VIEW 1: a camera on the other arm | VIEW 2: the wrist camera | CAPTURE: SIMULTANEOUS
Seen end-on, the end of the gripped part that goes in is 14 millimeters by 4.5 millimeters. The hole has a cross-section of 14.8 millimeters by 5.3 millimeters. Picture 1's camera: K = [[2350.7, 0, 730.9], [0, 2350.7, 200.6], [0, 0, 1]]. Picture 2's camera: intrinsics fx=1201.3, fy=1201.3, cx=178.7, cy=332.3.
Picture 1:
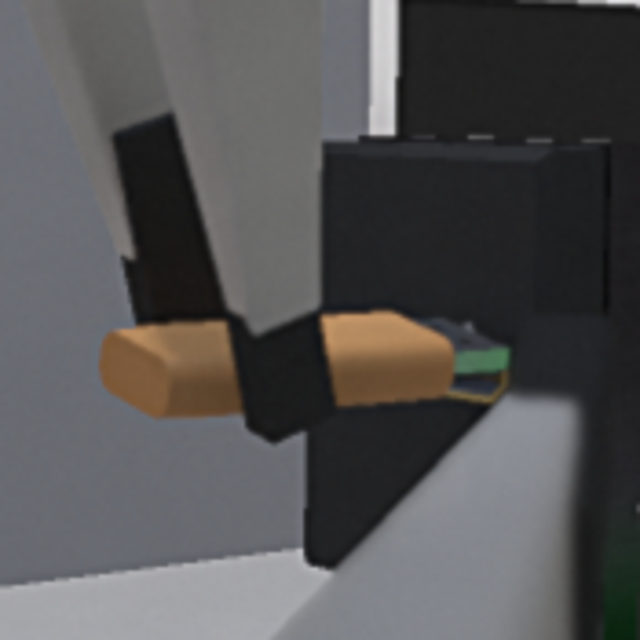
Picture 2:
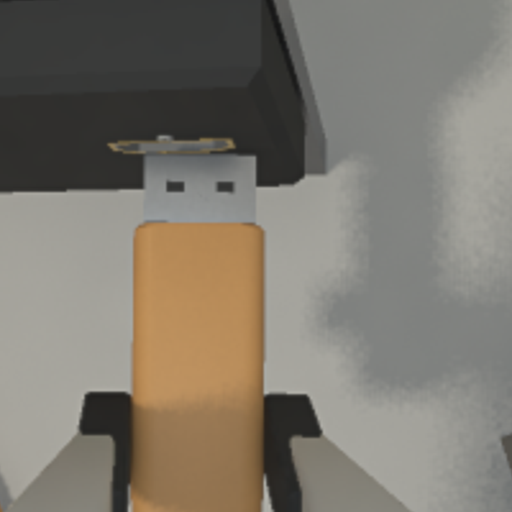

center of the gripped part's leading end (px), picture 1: (474, 350)
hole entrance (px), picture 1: (467, 373)
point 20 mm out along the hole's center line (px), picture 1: (338, 383)
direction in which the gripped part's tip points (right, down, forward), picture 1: [0.72, -0.01, 0.70]
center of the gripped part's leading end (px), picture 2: (199, 156)
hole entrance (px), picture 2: (172, 146)
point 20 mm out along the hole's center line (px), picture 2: (171, 299)
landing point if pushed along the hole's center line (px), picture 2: (200, 139)
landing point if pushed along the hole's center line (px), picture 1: (488, 349)
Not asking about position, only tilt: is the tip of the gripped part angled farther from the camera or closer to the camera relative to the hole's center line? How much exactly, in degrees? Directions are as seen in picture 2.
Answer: 0 deg
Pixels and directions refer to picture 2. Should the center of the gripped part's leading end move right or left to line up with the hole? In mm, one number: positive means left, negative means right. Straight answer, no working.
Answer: 3.5
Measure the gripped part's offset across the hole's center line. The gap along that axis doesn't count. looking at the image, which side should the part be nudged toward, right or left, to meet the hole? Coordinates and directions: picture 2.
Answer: left
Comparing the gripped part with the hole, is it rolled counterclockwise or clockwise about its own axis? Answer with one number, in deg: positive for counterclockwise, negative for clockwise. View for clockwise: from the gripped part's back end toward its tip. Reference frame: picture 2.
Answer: -11
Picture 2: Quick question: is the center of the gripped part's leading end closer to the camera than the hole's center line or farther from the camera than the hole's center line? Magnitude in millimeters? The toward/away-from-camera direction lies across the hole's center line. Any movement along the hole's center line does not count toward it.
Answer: 4.1 mm closer
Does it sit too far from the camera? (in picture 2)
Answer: No.
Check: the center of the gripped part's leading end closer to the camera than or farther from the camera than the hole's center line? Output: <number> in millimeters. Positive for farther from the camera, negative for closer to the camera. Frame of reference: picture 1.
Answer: -4.6
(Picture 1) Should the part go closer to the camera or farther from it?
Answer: Farther
